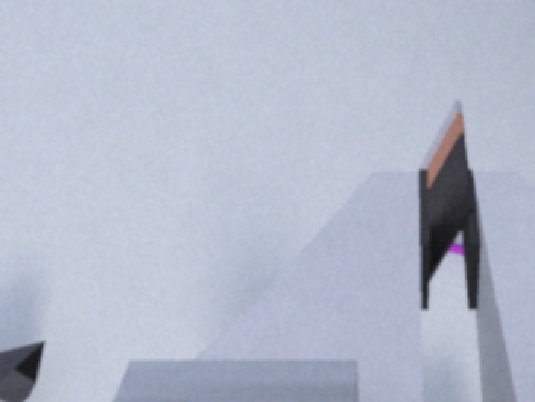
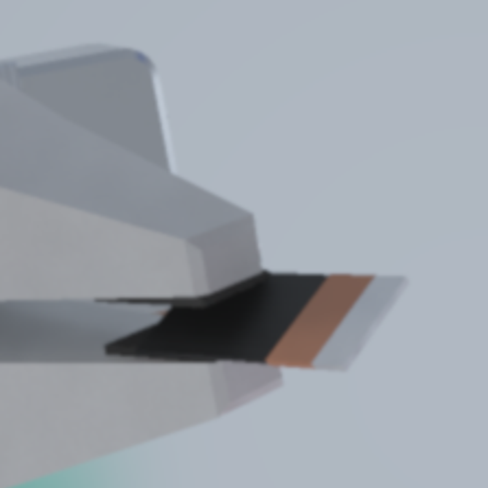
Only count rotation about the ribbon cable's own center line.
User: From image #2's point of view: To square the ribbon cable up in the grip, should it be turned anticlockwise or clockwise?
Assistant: Clockwise
